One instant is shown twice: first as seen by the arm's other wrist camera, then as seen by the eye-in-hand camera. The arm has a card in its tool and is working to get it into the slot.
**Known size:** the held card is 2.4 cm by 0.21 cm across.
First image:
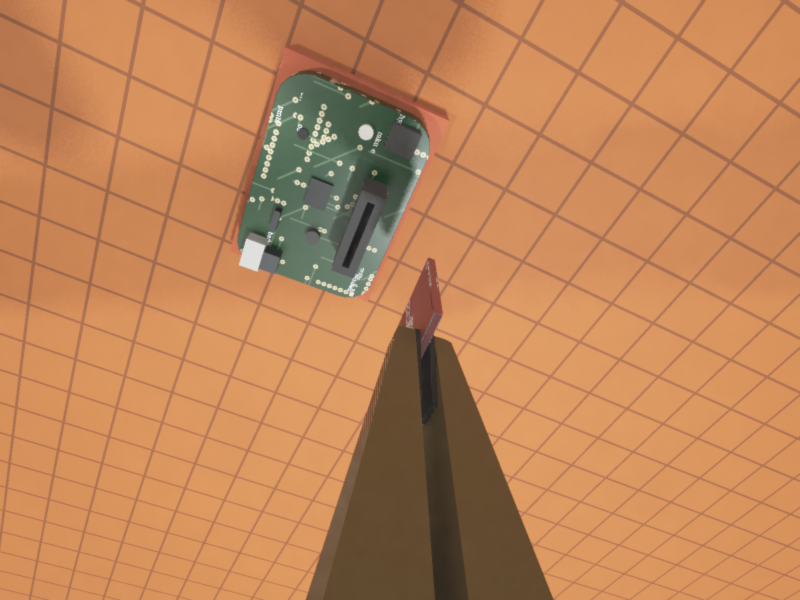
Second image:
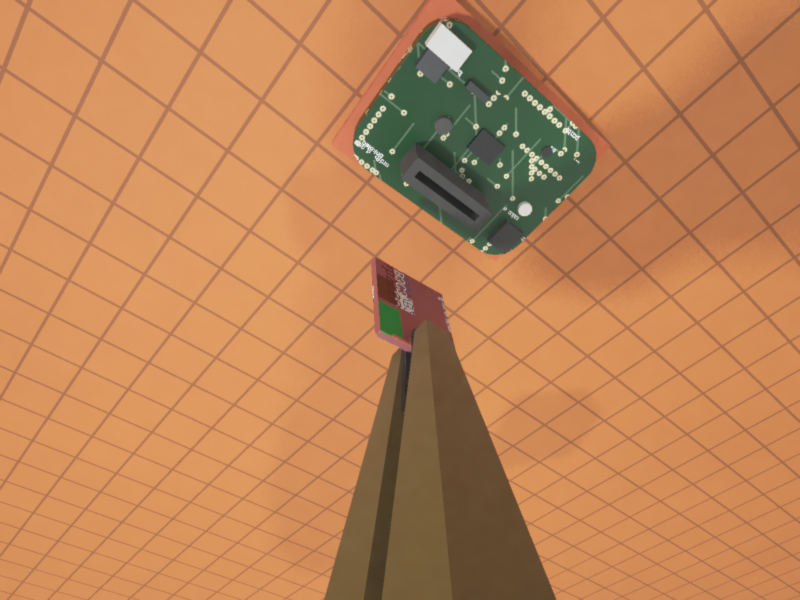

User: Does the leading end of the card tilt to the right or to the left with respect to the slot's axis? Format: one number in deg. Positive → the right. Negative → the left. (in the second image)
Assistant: -2.5
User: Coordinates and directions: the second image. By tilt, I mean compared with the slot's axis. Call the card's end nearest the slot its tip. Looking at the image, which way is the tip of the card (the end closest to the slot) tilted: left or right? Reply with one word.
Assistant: left
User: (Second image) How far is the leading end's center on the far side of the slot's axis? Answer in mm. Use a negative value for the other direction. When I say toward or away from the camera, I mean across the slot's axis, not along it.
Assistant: 13
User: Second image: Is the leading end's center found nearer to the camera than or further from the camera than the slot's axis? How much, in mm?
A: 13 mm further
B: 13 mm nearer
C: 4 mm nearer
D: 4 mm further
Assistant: A
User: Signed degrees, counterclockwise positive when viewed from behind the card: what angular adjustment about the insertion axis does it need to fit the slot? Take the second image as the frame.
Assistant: -1.9
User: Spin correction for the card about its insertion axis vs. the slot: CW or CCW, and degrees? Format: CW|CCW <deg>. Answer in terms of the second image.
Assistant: CW 1.9
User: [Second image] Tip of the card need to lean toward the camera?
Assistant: No
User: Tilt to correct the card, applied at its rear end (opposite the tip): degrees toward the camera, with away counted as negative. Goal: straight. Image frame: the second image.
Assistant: 1.8°
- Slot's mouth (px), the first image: (357, 236)
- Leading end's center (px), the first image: (415, 293)
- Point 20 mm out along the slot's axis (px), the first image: (351, 264)
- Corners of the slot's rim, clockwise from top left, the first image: (367, 201), (375, 204), (348, 268), (341, 266)
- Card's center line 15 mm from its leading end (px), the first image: (417, 318)
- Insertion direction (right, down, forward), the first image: [0.01, -0.52, 0.86]
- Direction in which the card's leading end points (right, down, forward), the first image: [0.00, -0.47, 0.88]
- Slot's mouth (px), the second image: (447, 196)
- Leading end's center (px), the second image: (407, 278)
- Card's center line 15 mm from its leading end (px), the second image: (412, 310)
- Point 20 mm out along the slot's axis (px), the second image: (455, 226)
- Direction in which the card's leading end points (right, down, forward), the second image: [-0.08, -0.60, 0.80]
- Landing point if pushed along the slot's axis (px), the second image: (404, 242)
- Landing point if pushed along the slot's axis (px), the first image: (414, 260)
